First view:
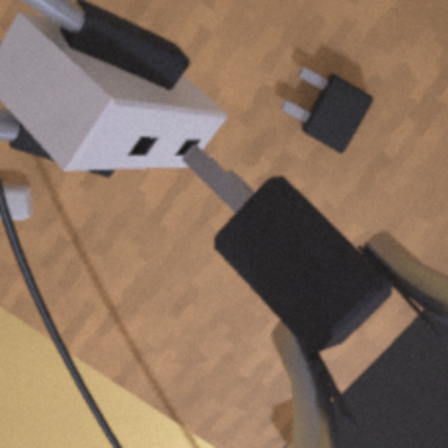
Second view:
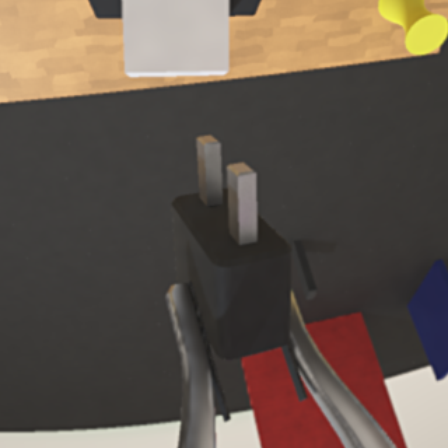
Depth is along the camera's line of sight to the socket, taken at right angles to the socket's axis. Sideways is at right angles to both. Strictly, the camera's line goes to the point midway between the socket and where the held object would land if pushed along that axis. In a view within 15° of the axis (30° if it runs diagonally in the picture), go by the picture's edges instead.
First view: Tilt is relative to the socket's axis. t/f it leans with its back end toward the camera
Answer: true
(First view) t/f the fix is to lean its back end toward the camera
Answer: false
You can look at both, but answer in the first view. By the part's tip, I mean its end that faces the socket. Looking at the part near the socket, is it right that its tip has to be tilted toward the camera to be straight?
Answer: Yes
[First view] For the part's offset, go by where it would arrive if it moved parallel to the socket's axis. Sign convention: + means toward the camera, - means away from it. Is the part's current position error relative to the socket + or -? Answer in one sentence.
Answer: The error is +.
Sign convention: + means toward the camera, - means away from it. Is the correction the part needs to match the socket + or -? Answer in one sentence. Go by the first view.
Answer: The correction is -.
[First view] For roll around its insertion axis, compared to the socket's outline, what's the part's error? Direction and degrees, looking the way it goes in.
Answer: Clockwise 15°
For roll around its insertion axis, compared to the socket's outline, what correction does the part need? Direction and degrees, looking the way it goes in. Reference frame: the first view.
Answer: Counterclockwise 15°
